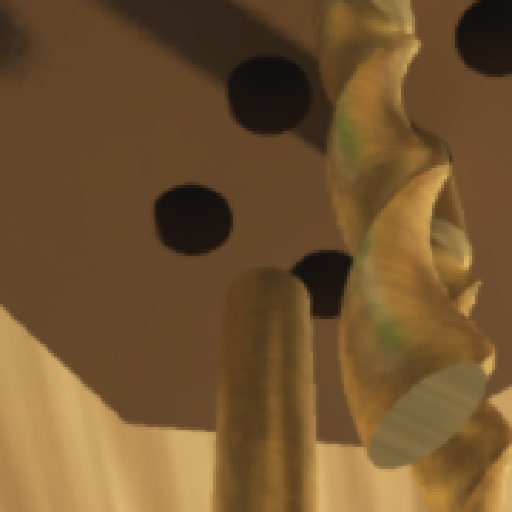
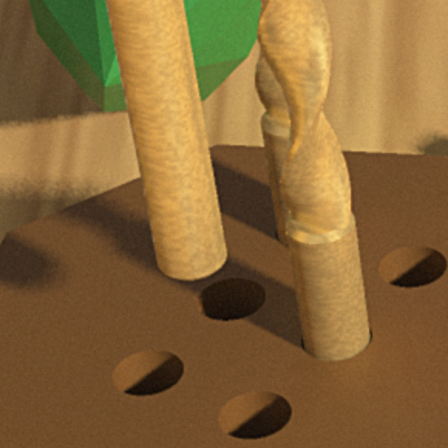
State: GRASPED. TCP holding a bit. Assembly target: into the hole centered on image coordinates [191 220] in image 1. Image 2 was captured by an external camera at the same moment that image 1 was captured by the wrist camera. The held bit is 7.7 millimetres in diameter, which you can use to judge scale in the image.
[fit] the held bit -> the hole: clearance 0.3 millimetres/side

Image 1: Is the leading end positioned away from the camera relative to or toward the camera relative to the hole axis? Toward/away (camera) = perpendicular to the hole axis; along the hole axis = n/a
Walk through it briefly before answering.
Image 1: leading end at [266, 299], hole at [191, 220]
Image 2: leading end at [193, 263], hole at [148, 372]
Let g be the gap along the axis, d the offset away from image 1's camera, and s the offset to the right in image 1
s ≈ 7.4 mm
In image 1 it looks 6.3 mm out along the axis: 0.51 g + 0.86 d - 0.05 s = 6.3
In image 2 it looks 10.8 mm out along the axis: 0.79 g - 0.58 d - 0.22 s = 10.8
Solving: g = 14.9 mm, d = -1.1 mm
Final answer: Toward
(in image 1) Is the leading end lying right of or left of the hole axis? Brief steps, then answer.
Leading end at [266, 299], hole at [191, 220]
Gap along the axis ≈ 15.1 mm
Pushed straight in, it lands at [266, 214]
Its miss has a component of 74.5 px right
Scale that way ≈ 10.11 px/mm
Offset = 74.5 / 10.11 = 7.4 mm
Final answer: Right
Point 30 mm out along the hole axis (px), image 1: [172, 411]
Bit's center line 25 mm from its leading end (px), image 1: [265, 490]
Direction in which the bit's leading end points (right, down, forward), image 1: [0.03, -0.50, 0.86]
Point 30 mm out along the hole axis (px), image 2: [103, 156]
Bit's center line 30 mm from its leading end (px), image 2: [149, 30]
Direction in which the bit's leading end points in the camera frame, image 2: [0.07, 0.76, 0.64]
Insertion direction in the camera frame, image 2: [0.07, 0.76, 0.64]
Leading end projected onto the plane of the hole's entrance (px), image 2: [212, 368]
